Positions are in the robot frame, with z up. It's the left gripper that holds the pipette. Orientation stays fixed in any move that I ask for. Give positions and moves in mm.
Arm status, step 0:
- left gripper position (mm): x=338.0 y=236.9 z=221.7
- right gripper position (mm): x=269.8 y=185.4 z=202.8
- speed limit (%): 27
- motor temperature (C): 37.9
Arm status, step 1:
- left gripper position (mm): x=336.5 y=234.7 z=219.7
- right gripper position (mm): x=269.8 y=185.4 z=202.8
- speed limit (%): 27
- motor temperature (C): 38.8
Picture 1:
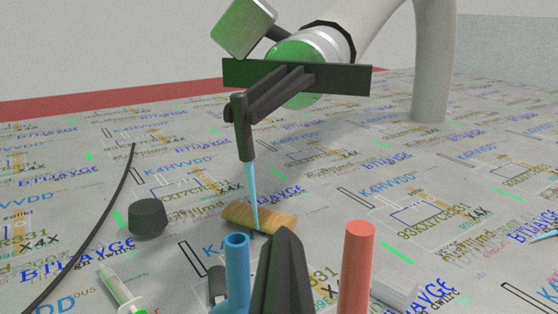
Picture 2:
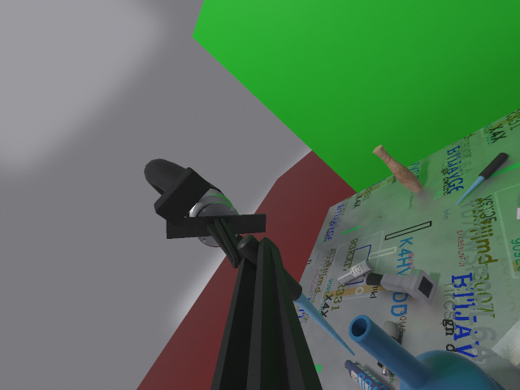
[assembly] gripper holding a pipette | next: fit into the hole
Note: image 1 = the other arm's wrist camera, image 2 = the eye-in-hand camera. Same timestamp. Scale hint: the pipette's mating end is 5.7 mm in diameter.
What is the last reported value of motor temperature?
38.8 C
